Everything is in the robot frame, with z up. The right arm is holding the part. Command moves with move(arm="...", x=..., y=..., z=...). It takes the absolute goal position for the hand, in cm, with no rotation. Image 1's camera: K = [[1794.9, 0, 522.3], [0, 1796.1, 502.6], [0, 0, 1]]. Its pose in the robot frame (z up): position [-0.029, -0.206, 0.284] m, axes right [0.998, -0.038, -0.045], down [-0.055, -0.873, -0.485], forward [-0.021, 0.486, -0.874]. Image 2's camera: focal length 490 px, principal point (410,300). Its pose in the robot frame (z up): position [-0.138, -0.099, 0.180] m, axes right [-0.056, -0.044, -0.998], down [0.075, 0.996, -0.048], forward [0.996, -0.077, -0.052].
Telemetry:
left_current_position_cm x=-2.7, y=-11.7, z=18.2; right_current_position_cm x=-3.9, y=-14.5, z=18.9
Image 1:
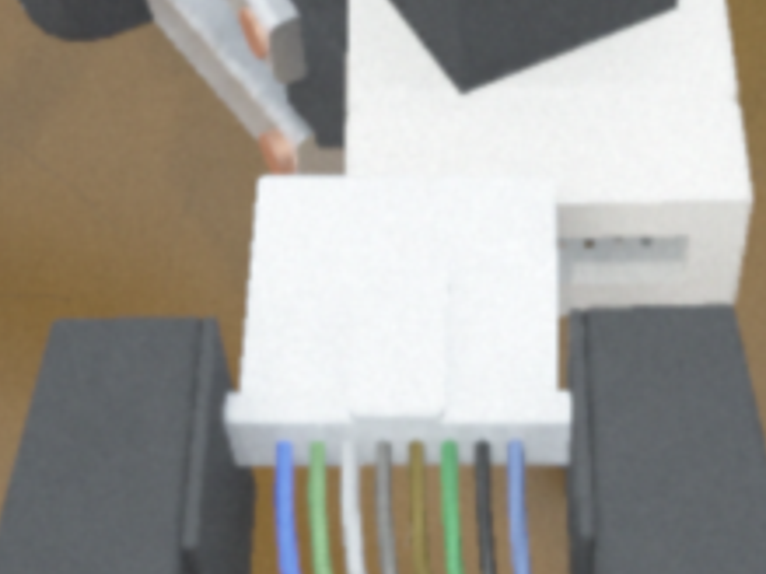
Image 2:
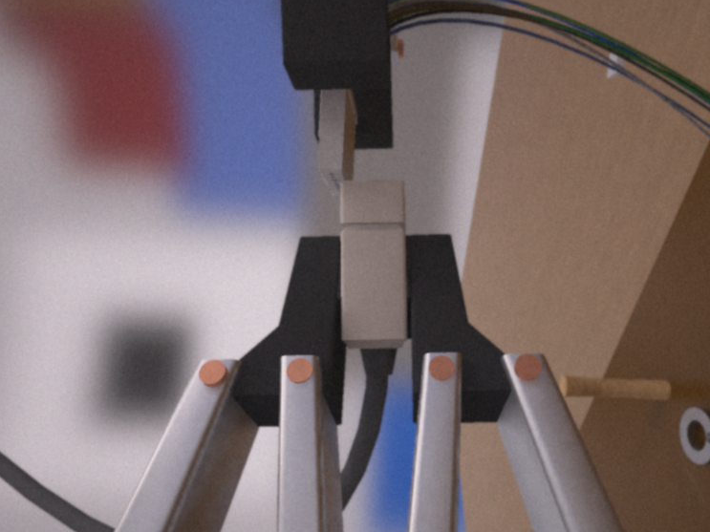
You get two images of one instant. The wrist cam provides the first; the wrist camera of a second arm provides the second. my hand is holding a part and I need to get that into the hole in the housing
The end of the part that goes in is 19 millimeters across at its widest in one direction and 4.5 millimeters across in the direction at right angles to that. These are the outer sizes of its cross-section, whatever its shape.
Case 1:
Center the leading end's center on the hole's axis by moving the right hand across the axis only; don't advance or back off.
move(arm="right", x=-3.0, y=-14.6, z=18.1)
